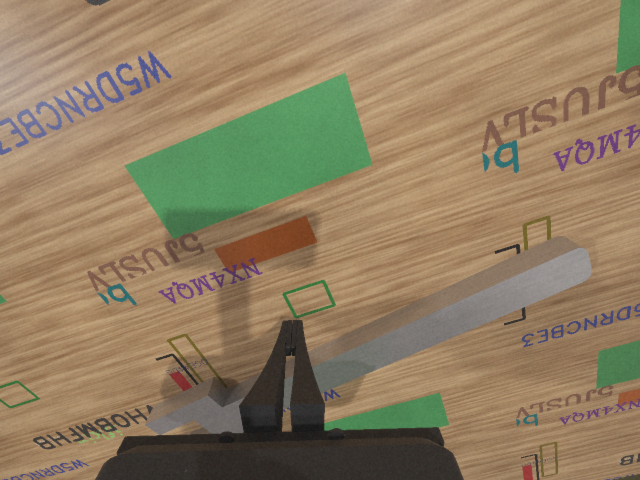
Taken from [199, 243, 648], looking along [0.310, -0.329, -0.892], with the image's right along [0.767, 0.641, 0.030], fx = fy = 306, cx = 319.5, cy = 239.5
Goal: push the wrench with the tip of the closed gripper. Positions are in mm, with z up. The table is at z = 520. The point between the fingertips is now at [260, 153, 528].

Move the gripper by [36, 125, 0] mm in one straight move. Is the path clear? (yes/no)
yes

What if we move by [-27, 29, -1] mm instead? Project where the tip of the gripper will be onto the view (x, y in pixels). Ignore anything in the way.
[284, 254]

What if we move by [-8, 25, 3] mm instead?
[312, 288]

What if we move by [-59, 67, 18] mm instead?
[271, 150]
